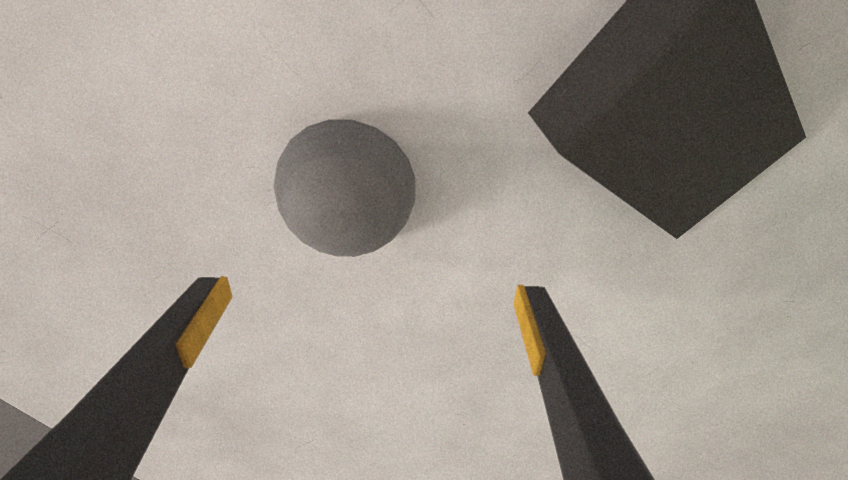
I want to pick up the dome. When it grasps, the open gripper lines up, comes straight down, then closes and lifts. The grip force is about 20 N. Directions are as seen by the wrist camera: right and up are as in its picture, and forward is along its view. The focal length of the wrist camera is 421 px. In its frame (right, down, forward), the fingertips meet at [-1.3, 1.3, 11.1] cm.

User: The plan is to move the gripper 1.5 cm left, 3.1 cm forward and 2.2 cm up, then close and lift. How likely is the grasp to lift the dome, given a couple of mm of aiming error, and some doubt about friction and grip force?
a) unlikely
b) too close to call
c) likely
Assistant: a

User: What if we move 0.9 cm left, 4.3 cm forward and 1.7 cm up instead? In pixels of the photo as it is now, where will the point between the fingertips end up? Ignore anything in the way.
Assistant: [363, 230]

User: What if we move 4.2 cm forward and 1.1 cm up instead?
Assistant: [387, 245]

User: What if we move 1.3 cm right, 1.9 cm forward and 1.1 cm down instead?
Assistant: [423, 317]
